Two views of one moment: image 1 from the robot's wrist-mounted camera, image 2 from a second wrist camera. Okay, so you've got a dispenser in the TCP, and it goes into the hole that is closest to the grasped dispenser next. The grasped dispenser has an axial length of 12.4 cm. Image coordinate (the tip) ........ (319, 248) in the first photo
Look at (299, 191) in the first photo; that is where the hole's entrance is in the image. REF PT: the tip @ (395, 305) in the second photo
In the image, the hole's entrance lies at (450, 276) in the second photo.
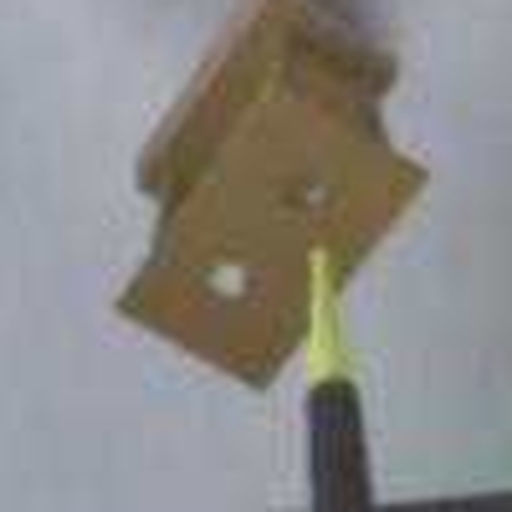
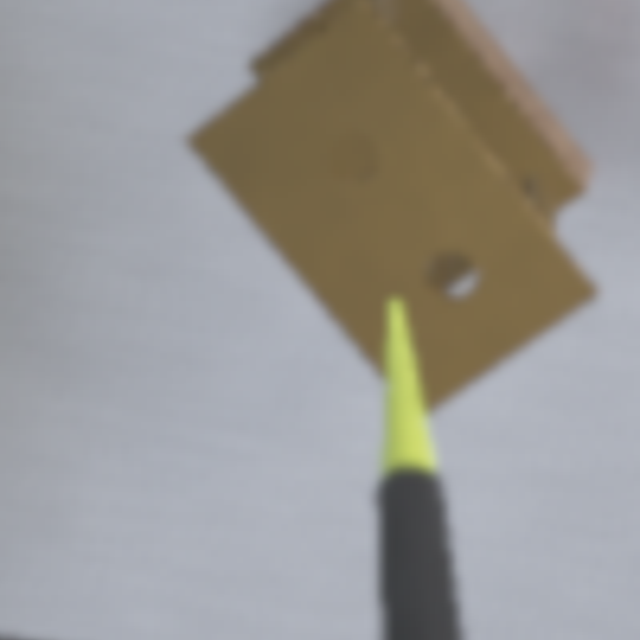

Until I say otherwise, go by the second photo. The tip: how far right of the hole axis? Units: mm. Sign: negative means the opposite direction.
-6.6
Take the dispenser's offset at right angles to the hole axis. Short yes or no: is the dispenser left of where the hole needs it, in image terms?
Yes
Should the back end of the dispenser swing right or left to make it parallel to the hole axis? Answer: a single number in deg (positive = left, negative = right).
6
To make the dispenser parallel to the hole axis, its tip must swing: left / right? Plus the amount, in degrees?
right, 6°
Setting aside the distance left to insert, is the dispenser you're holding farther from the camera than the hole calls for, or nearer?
Farther
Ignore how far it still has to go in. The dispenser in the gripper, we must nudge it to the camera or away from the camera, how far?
To the camera, 2.2 mm.
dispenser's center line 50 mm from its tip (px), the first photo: (332, 389)
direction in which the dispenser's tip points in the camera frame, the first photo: [-0.01, -0.26, 0.97]
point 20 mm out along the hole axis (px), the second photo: (443, 327)
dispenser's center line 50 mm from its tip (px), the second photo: (409, 480)
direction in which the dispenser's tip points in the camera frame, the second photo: [-0.01, -0.26, 0.97]
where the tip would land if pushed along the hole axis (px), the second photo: (400, 282)
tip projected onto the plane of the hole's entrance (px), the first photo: (317, 224)
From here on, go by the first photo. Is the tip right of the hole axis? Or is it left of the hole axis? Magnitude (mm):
right, 2.5 mm
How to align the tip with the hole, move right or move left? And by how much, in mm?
left, 2.5 mm
